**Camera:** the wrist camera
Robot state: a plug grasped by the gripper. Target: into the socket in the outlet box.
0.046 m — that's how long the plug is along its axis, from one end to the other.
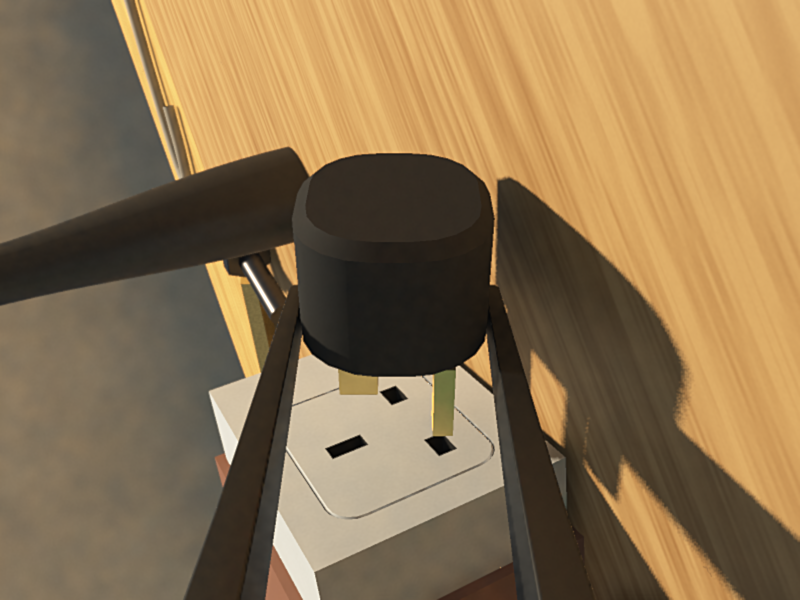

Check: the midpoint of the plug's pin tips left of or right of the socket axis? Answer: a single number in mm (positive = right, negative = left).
5.0
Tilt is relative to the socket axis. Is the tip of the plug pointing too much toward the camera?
No
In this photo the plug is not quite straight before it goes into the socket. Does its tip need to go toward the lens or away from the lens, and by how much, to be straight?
Toward the lens, 7°
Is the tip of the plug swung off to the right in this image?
No.
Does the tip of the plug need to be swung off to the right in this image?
Yes.
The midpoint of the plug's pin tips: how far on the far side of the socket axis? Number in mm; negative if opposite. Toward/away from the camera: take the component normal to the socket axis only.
-1.4
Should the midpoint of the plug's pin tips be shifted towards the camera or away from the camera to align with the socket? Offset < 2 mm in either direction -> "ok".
ok
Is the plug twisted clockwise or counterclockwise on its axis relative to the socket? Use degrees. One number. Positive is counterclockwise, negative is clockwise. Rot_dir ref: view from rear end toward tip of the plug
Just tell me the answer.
-28
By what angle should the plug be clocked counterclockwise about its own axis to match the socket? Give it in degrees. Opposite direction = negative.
28
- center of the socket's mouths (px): (377, 433)
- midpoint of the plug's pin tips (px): (394, 390)
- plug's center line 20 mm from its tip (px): (394, 313)
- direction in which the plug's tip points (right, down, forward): [0.00, 0.82, 0.58]
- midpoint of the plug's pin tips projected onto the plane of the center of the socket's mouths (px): (400, 434)
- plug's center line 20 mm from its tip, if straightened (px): (383, 307)
